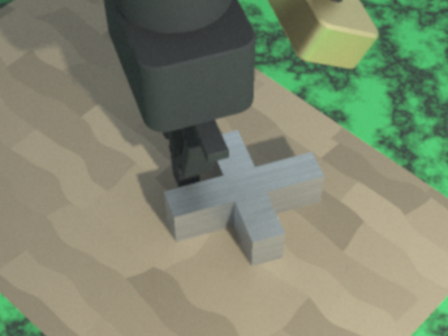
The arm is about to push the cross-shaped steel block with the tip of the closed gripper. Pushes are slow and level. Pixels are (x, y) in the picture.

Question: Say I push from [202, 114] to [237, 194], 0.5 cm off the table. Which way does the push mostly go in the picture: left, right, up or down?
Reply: down

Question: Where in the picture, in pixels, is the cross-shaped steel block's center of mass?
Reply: [244, 196]

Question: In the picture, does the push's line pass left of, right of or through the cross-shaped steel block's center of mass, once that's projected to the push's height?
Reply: Through it

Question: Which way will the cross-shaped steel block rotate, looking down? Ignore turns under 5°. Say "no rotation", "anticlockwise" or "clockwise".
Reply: no rotation
